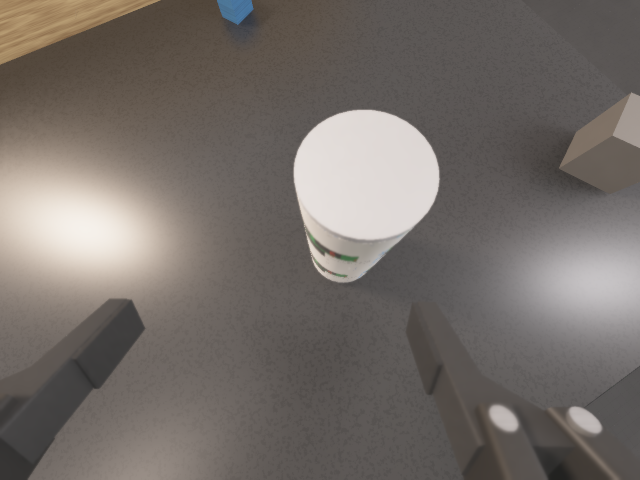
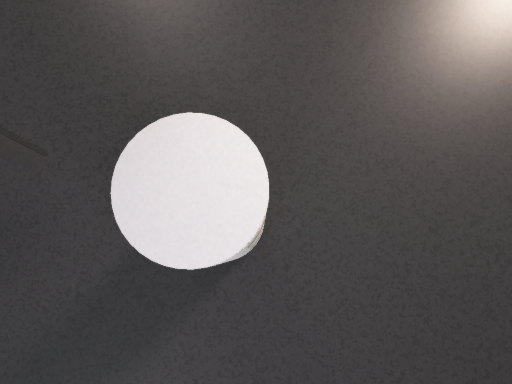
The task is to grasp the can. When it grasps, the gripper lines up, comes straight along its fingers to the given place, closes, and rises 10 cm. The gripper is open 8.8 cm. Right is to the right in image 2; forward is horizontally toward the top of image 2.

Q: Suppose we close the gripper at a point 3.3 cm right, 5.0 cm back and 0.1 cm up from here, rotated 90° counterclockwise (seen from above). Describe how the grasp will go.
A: It's held firmly, and lifts cleanly.
